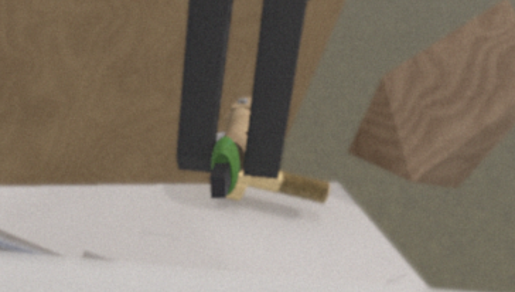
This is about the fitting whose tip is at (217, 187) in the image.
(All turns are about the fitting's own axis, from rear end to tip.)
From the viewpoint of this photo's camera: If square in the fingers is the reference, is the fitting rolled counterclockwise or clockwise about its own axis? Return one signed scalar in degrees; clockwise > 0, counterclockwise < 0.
-9

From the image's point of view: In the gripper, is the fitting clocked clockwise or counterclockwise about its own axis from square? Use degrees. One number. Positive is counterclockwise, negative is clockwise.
9

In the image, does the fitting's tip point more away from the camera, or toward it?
toward

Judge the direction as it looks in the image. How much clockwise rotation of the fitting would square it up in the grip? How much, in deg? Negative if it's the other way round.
9
